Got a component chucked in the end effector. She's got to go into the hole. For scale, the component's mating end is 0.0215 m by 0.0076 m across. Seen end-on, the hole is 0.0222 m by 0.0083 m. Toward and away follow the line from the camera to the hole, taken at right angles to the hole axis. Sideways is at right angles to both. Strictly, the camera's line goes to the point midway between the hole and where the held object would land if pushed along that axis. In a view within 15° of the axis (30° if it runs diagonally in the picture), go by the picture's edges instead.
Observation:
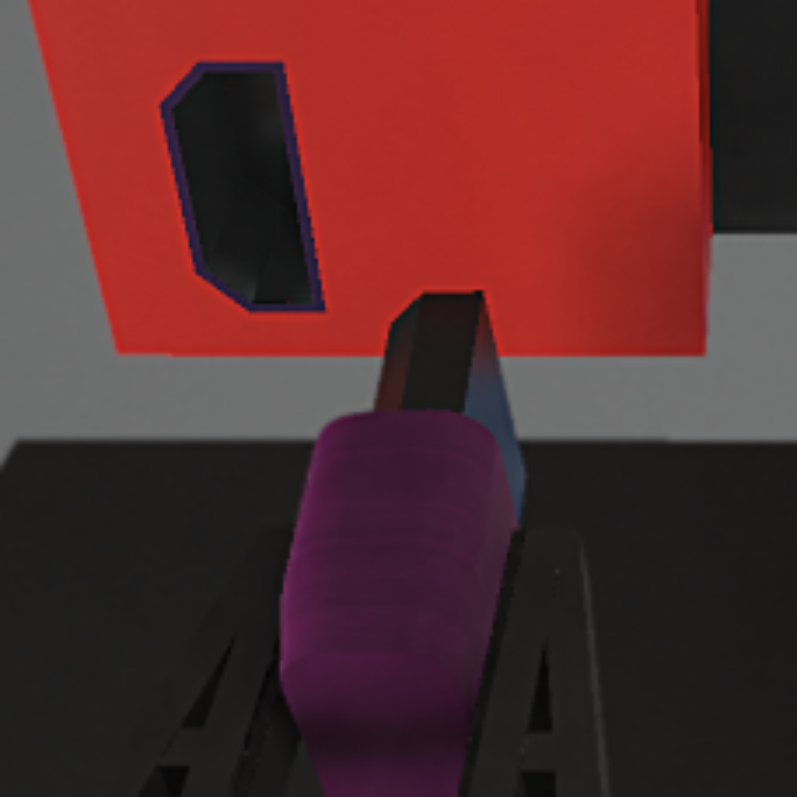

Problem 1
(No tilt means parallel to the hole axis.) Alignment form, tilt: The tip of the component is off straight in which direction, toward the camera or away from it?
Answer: The tip is off straight by 8° toward the camera.
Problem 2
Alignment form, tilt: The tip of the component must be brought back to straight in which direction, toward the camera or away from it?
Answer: The tip must be brought back 8° away from the camera.
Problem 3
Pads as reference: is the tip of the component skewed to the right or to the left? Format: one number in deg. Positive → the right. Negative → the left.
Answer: -3
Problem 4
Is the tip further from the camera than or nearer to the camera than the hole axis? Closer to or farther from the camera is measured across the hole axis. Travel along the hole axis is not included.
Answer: Further
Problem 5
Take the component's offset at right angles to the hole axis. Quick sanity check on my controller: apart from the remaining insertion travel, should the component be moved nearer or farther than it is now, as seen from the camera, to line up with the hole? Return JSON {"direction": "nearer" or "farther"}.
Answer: {"direction": "nearer"}
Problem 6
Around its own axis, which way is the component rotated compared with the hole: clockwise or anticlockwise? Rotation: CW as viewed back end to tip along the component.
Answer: Anticlockwise
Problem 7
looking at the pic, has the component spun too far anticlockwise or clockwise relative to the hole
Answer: anticlockwise
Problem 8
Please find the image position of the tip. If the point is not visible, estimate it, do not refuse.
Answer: x=457, y=386
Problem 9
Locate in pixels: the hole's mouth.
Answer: x=241, y=191
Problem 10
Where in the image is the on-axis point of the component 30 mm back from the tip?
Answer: x=402, y=717
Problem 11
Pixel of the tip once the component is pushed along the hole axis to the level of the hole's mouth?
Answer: x=476, y=295
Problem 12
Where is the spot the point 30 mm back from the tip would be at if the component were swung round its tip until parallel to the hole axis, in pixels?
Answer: x=397, y=676
